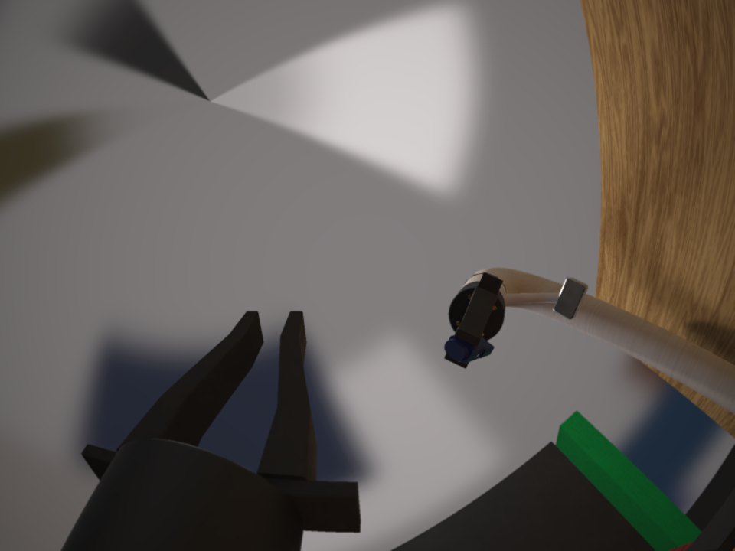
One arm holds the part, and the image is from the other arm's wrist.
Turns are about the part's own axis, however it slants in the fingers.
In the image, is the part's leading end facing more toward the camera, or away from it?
toward
